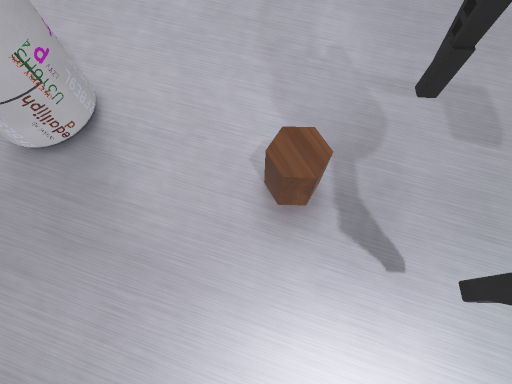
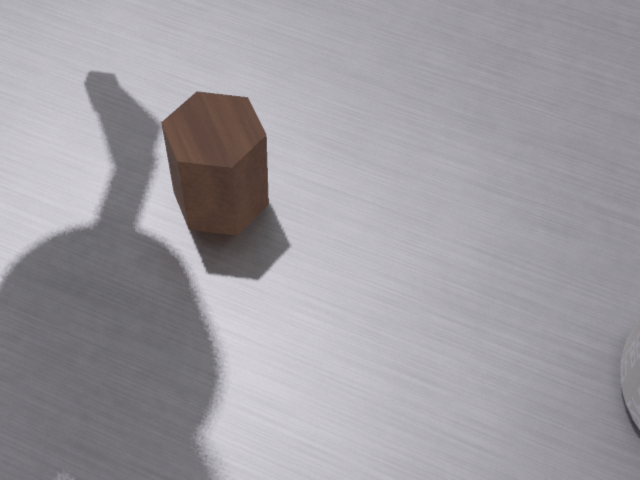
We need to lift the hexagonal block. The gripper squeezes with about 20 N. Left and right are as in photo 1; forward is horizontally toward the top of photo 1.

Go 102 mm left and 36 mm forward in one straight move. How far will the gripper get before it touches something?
All the way
